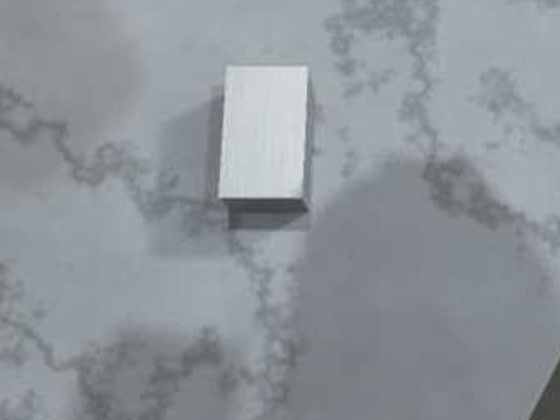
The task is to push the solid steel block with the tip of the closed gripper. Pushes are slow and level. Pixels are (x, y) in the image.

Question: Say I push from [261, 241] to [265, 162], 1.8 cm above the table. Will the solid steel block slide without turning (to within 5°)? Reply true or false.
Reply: true
